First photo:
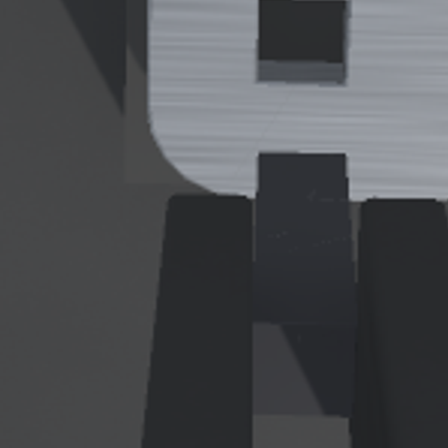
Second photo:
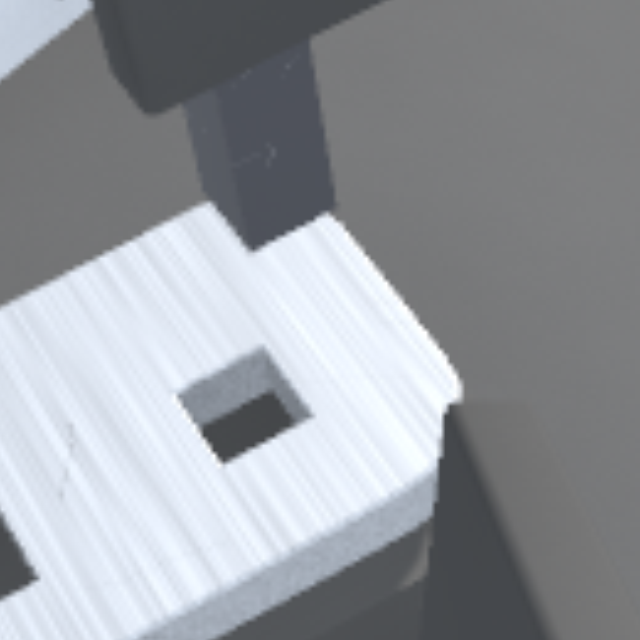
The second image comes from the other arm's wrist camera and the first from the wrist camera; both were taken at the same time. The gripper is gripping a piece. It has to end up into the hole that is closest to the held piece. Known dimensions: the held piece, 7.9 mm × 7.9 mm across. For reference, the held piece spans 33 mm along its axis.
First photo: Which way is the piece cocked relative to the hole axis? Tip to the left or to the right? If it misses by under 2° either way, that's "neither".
neither

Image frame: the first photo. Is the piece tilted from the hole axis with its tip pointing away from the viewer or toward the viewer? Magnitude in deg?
0°

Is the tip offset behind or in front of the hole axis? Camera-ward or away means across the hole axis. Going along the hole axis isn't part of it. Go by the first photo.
behind

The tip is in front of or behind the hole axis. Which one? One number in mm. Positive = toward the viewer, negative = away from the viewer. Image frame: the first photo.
-6.3

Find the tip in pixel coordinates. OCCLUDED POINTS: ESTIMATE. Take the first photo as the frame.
(300, 192)

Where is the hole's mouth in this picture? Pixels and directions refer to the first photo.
(302, 41)

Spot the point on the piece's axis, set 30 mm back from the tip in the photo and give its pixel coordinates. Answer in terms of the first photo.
(302, 353)

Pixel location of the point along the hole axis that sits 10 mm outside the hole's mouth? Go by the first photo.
(304, 75)

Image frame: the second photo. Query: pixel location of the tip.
(269, 200)

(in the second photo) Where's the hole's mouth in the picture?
(241, 404)

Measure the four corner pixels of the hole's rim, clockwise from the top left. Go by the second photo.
(173, 393), (261, 346), (311, 415), (220, 463)

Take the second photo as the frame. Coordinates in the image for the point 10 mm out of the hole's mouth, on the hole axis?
(224, 336)

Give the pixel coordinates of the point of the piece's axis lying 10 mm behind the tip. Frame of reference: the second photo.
(252, 116)

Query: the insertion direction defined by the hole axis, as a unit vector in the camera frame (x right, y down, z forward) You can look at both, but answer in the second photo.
[0.22, 0.61, 0.76]

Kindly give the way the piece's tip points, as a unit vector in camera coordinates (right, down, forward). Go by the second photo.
[0.21, 0.61, 0.77]

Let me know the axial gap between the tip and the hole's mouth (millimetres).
23.6 mm

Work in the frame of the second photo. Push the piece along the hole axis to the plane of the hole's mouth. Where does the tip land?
(306, 373)

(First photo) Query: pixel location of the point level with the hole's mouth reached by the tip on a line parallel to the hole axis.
(296, 99)
